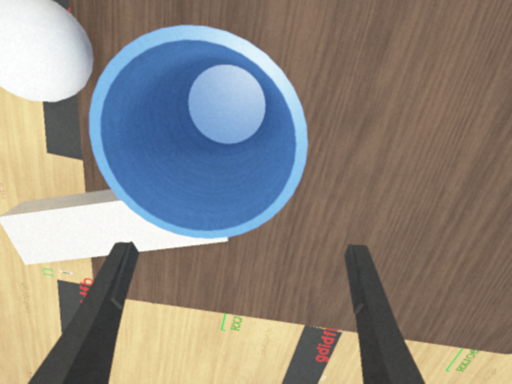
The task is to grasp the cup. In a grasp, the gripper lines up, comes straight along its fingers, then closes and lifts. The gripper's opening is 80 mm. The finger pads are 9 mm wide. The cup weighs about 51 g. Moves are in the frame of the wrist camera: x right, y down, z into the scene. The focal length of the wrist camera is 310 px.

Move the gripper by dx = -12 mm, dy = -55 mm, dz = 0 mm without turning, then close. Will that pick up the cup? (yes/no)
yes

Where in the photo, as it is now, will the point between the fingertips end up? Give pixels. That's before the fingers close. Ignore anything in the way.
[207, 102]

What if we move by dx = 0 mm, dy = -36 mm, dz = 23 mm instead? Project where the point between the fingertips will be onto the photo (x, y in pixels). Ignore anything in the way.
[242, 159]

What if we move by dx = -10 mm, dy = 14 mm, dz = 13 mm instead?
[217, 275]
